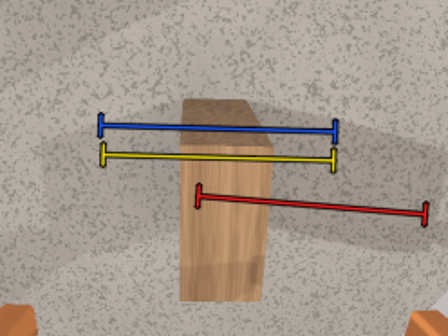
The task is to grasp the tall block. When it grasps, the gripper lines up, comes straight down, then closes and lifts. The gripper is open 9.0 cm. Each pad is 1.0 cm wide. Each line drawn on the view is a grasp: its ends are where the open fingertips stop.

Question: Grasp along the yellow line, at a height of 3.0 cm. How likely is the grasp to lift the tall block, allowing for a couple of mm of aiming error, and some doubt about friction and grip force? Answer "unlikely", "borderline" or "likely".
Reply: likely
